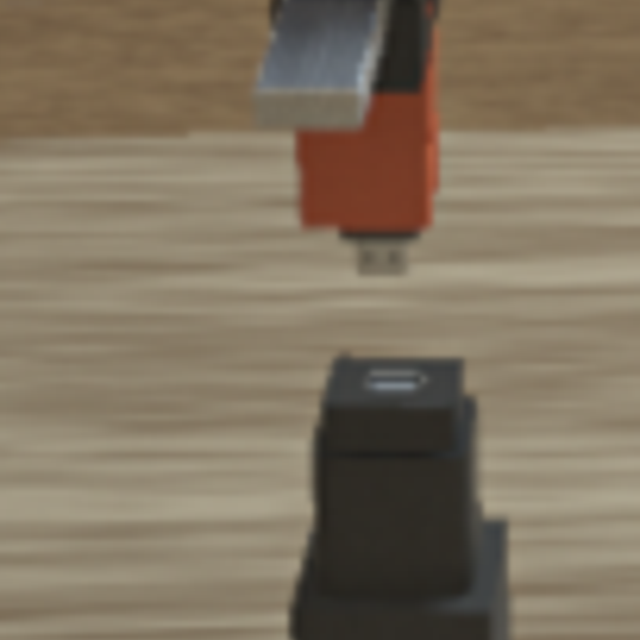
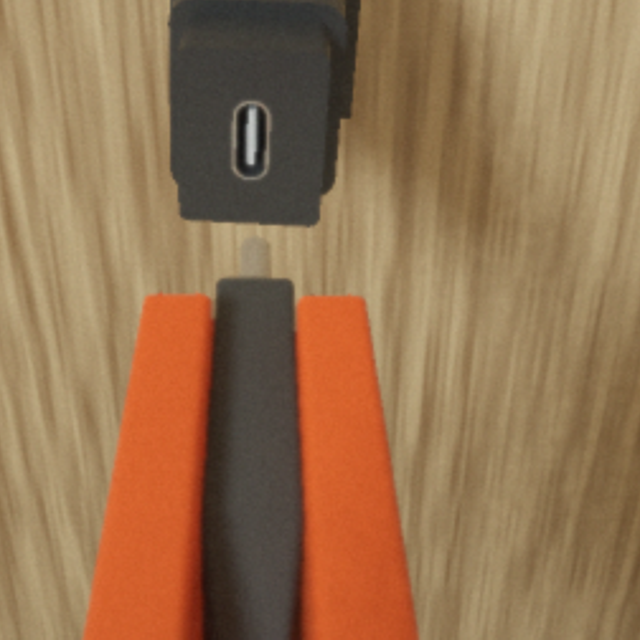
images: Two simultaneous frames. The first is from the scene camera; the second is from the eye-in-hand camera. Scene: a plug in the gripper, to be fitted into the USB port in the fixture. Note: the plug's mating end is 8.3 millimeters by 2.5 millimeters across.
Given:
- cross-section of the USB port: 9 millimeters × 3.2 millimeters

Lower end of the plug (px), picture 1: (382, 272)
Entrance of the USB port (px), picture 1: (393, 380)
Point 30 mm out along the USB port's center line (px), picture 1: (386, 209)
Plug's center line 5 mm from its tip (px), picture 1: (381, 244)
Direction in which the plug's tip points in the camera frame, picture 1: [-0.01, 0.94, 0.35]
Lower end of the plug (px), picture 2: (255, 275)
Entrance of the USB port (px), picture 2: (251, 141)
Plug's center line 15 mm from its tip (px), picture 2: (253, 423)
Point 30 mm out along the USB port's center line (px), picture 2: (227, 359)
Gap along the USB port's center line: 20.0 mm
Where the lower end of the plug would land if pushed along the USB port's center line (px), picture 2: (265, 147)
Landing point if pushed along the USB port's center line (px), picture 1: (387, 385)
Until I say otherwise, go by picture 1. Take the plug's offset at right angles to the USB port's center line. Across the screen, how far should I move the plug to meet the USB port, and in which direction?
0.9 mm to the right
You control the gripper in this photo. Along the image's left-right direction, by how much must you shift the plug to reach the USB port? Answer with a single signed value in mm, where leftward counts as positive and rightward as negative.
-0.9 mm
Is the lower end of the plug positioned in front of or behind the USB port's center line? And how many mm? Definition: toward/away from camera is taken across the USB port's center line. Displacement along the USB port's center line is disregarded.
1.4 mm in front
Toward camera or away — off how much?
1.4 mm toward the camera.
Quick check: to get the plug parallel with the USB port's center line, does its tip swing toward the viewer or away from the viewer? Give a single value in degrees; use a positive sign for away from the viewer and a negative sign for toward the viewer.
-3
